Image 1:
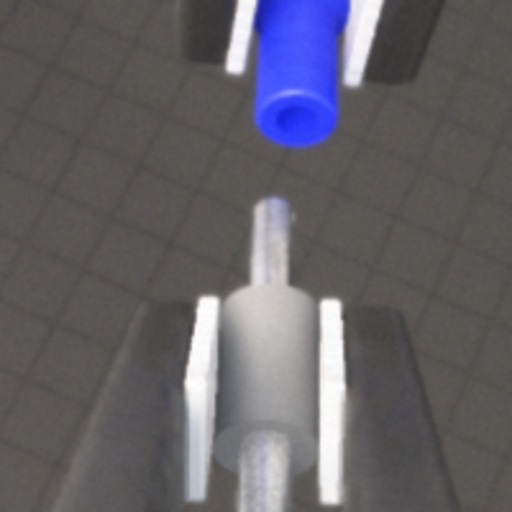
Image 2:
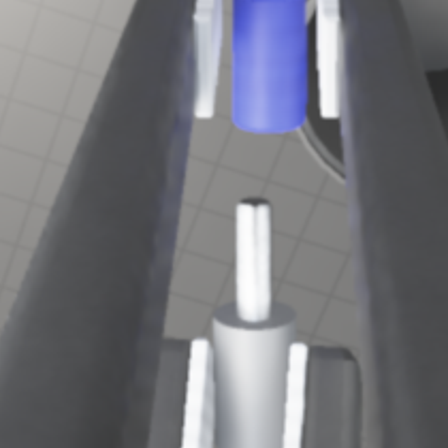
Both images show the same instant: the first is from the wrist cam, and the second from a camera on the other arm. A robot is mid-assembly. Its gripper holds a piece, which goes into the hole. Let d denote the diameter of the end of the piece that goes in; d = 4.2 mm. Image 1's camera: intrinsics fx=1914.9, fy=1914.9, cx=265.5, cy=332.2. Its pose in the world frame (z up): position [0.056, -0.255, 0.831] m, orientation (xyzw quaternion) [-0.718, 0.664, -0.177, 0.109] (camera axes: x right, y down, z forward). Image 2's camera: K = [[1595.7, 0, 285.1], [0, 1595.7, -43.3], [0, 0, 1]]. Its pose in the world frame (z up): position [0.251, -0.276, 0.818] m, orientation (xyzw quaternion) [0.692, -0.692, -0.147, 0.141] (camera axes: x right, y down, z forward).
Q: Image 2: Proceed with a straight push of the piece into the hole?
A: No. Move the piece 1.8 mm right and 2.7 mm to the near side. Then slide it straight in.
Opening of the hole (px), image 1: [296, 120]
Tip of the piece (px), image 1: [273, 209]
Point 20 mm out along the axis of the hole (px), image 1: [293, 265]
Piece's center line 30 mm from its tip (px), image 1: [266, 447]
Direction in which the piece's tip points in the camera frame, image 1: [0.03, -0.79, 0.61]
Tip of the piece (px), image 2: [254, 201]
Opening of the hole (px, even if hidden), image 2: [269, 122]
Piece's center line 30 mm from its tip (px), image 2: [255, 437]
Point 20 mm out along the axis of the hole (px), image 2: [269, 286]
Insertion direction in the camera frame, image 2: [0.00, -0.99, -0.16]
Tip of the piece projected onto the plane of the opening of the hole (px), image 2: [254, 117]
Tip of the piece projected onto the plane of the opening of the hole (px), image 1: [276, 136]
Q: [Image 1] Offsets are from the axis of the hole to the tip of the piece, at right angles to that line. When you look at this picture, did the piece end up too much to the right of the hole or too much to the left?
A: left
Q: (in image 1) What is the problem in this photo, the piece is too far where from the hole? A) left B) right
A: A
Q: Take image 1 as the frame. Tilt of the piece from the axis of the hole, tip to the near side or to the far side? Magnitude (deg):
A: 0.0°
